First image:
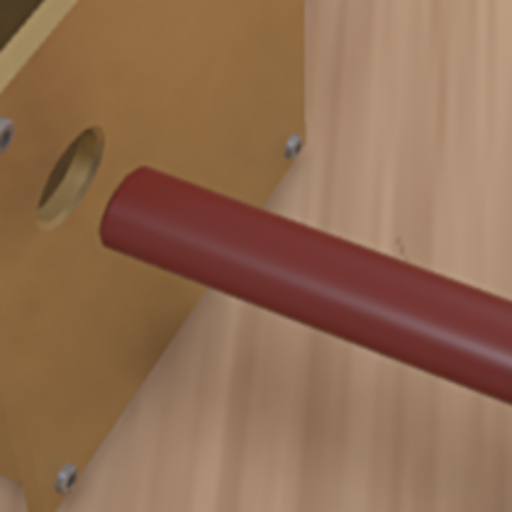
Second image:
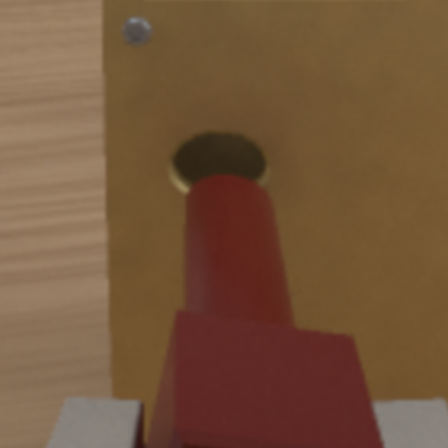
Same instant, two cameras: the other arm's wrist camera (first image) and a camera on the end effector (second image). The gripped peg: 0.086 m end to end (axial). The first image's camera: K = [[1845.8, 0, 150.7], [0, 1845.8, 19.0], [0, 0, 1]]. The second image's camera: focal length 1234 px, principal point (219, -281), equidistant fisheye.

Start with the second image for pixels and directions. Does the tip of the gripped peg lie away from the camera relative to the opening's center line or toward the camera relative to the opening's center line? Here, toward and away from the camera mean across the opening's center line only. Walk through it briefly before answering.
The second image: leading end at (229, 202), opening at (219, 166)
The first image: leading end at (121, 204), opening at (71, 178)
Let g be the gap along the axis, d the offset away from the second image's camera, and s the offset to the right in the second image
s ≈ 2.0 mm
In the second image it looks 5.7 mm out along the axis: 0.35 g + 0.94 d - 0.01 s = 5.7
In the first image it looks 7.5 mm out along the axis: 0.92 g + 0.32 d + 0.24 s = 7.5
Solving: g = 6.3 mm, d = 3.7 mm
So: away
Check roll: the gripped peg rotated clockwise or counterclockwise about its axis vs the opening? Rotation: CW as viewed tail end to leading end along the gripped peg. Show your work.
Across its leading end, its midline runs from (190, 196) to (267, 209)
Matched to the opening, that would run from (189, 203) to (268, 202)
So it's rolled about 11° clockwise
So: clockwise
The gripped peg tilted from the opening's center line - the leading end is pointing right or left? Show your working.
Leading end at (229, 202)
50 mm back along its center line: (242, 352)
If it were straight, that would be at (218, 352)
The difference has a component of 24.0 px right
At about 8.49 px/mm, that's 24.0 / 8.49 = 2.8 mm
Its tail end leans asin(2.8 / 50) = 3° that way, so its leading end points left
So: left
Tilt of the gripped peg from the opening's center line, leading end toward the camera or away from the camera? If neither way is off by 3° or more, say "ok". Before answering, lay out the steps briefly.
Leading end at (229, 202)
50 mm back along its center line: (242, 352)
If it were straight, that would be at (218, 352)
The difference has a component of 2.2 px toward the camera
At about 7.07 px/mm, that's 2.2 / 7.07 = 0.3 mm
Its tail end leans asin(0.3 / 50) = 0° that way
So: ok
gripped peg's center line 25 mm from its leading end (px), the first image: (291, 269)
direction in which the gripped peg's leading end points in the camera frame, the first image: [-0.88, -0.30, 0.36]
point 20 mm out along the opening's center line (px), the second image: (214, 212)
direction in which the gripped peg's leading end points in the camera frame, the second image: [-0.02, 0.02, 1.00]
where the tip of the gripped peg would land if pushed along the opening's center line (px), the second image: (230, 188)
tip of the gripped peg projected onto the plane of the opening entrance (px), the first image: (81, 186)
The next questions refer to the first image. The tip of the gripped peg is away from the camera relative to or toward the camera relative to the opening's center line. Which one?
away
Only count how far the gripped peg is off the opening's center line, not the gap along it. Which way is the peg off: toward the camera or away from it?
Away from the camera, 4.2 mm.
